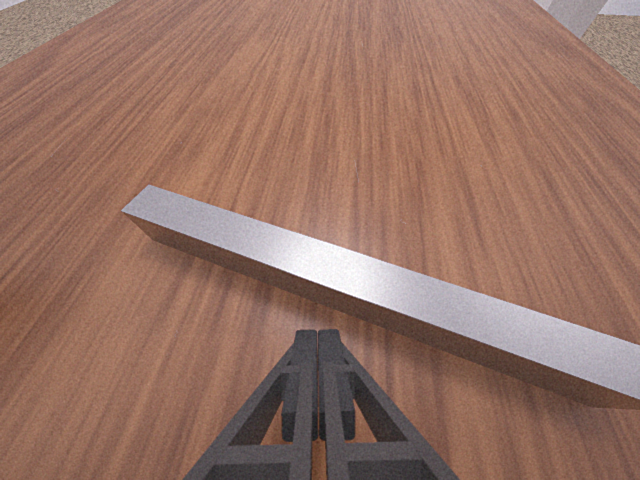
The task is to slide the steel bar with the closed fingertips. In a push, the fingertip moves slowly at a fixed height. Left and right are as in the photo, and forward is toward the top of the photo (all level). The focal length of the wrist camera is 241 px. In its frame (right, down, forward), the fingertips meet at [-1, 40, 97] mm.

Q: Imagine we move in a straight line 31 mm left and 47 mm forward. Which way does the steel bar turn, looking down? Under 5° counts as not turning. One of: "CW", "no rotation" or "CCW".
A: CW

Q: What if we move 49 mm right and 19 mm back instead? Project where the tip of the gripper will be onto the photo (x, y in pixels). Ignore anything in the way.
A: [452, 396]

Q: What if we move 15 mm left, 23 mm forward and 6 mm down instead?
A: [286, 289]
